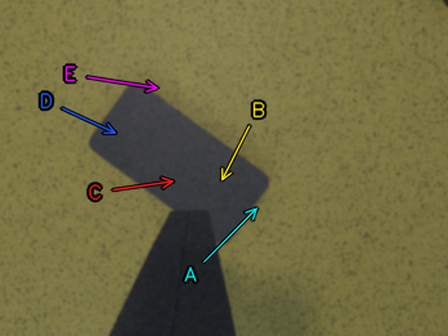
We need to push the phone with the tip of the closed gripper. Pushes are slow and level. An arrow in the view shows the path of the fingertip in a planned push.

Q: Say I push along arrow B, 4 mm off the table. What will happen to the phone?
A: It slides, and turns clockwise by about 20° (seen from above).
